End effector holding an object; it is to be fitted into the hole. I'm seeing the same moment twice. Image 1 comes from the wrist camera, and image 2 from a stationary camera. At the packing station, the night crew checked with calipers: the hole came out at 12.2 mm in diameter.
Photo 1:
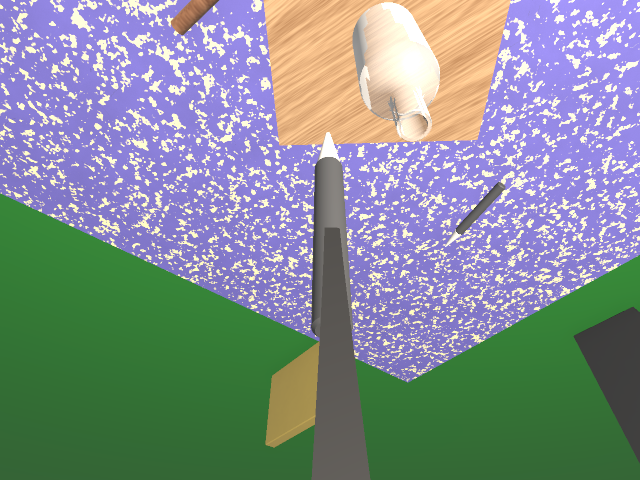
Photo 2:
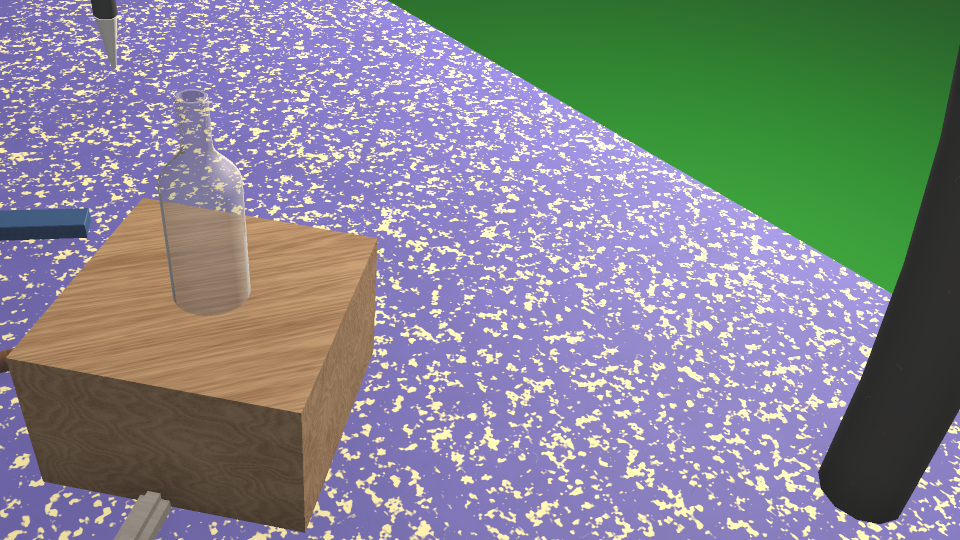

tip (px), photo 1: [327, 134]
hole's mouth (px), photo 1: [414, 126]
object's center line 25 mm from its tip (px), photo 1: [328, 164]
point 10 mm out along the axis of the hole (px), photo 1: [418, 137]
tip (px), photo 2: [114, 67]
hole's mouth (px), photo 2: [191, 96]
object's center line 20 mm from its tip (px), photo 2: [107, 29]
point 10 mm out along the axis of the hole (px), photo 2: [189, 77]
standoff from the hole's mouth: 7.7 mm
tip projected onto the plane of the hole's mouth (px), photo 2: [116, 82]
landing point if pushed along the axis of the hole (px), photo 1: [327, 126]

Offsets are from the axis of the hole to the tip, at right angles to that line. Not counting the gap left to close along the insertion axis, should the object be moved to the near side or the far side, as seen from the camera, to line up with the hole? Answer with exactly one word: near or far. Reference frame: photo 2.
near

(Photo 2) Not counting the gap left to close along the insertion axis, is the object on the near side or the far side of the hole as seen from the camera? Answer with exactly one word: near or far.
far

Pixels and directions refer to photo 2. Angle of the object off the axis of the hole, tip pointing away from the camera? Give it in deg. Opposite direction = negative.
0.0

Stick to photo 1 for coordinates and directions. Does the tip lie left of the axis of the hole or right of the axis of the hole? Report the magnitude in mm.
38.2 mm left
